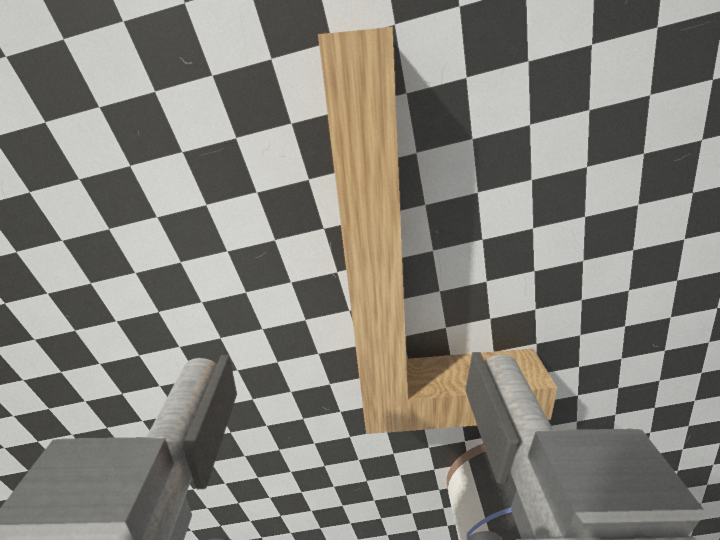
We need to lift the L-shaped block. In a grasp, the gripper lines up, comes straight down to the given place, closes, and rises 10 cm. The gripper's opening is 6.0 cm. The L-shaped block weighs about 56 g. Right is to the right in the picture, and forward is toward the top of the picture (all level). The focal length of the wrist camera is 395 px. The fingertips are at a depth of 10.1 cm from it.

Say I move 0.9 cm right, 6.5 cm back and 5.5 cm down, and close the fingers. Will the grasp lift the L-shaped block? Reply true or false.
false

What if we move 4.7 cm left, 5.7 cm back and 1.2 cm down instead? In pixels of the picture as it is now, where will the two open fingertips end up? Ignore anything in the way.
[133, 473] and [305, 470]

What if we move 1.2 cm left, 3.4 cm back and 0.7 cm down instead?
[216, 440] and [409, 437]

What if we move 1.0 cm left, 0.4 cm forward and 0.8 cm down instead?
[200, 344] and [424, 341]
